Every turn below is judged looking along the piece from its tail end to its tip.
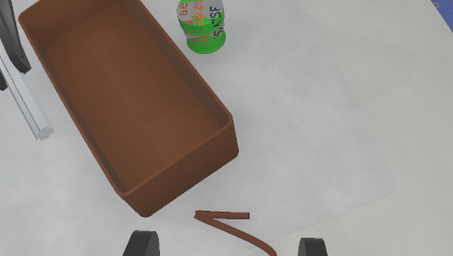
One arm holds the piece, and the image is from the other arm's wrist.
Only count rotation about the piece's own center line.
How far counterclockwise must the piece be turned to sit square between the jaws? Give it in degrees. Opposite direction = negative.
-28
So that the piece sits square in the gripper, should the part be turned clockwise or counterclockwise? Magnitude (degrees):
28 degrees clockwise
